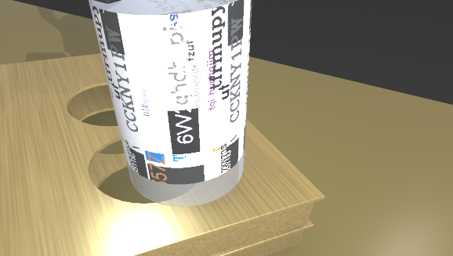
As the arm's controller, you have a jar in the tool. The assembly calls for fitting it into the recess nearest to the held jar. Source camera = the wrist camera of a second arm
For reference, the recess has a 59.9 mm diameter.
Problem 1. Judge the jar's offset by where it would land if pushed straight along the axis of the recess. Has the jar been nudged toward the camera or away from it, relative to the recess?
Toward it
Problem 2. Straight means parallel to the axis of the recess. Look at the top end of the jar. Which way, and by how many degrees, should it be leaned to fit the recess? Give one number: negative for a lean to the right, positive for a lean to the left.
-5.6°
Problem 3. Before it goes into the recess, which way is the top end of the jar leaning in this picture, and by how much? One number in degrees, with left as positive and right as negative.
5.6°
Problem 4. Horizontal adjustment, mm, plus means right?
-20.1 mm
